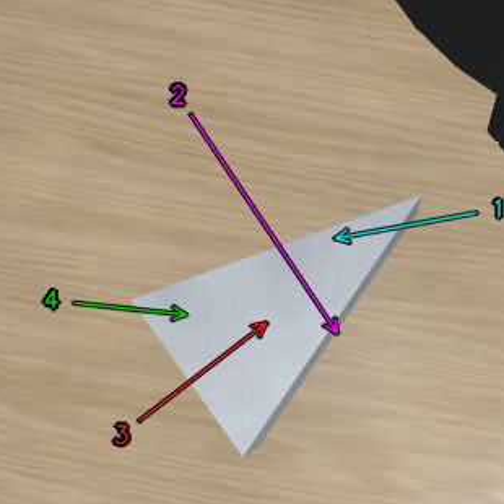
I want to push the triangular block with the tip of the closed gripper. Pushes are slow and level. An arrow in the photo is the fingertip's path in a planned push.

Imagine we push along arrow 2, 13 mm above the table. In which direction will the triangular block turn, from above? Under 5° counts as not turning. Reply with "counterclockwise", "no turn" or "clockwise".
clockwise
